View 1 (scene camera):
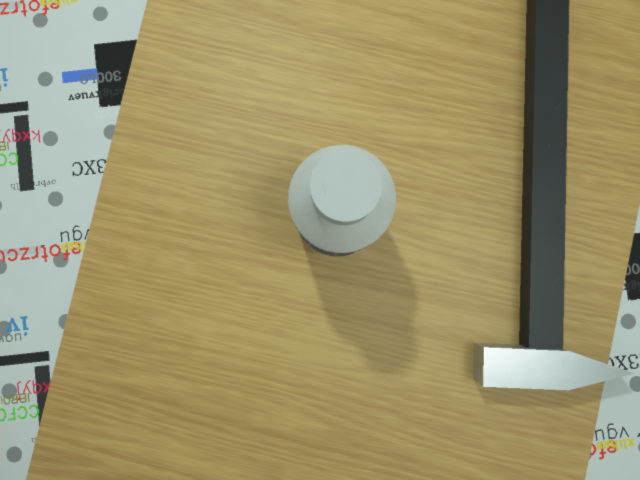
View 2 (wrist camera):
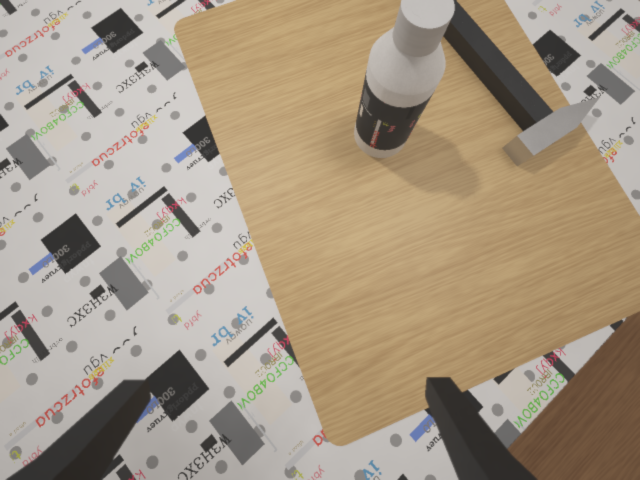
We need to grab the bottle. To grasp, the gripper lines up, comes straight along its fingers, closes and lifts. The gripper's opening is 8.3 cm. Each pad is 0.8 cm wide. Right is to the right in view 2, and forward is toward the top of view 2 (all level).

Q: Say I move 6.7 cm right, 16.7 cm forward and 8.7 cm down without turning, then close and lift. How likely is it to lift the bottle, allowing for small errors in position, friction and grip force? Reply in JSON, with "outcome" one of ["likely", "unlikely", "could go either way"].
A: {"outcome": "likely"}

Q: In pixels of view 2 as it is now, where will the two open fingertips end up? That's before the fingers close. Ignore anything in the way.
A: (342, 89) and (462, 88)
